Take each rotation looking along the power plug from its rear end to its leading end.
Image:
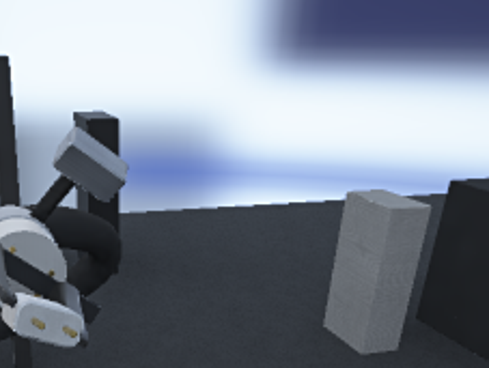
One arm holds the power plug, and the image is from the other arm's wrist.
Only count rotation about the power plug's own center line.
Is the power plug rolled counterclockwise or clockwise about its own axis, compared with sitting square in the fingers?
clockwise
